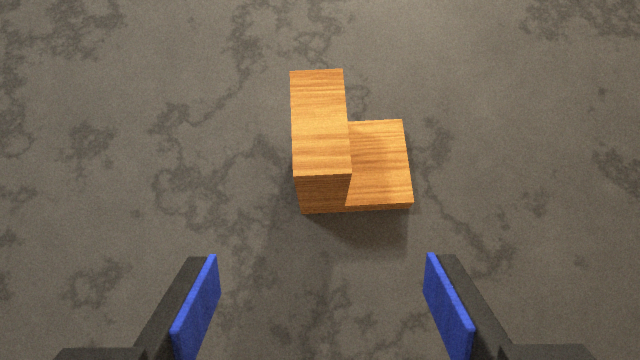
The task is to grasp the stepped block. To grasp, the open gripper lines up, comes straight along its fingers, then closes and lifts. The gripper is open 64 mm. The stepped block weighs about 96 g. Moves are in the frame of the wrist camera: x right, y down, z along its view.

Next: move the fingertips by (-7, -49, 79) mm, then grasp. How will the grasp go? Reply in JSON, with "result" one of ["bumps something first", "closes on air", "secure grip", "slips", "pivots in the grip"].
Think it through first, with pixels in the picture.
Open fingertips: (248, 143) and (368, 142)
Their height above the table: 59 mm
Way in: clear.
The fingers overlap it by 25 mm from their tips.
Width at the pads: 28 mm
Once gripped, the pads press on it head-on.
Weight: about 96 g
Center of mass: (333, 153)
The pads can hold that.
Answer: {"result": "secure grip"}
